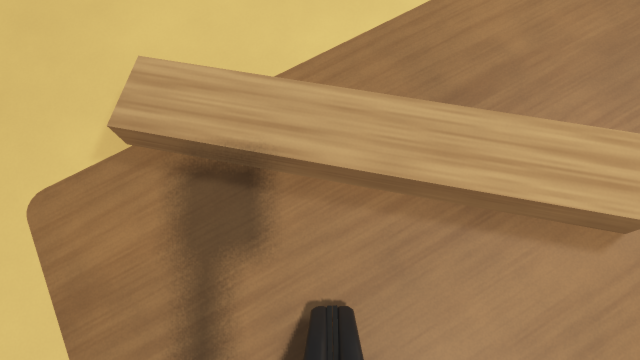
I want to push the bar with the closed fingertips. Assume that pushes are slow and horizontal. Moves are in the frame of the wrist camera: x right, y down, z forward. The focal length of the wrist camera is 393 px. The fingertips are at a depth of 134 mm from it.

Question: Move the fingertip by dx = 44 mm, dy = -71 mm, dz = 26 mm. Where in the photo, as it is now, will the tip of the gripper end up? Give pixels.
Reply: (438, 116)

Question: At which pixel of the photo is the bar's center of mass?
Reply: (368, 139)

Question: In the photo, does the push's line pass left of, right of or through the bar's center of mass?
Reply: Right of it

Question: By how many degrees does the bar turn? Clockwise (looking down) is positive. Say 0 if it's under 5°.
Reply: -20
